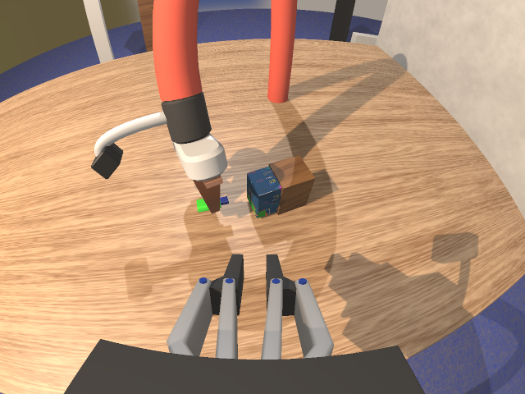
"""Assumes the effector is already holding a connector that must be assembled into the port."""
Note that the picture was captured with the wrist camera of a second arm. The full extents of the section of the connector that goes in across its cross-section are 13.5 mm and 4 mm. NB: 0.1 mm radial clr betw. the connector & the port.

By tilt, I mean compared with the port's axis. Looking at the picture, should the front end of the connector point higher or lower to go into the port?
higher
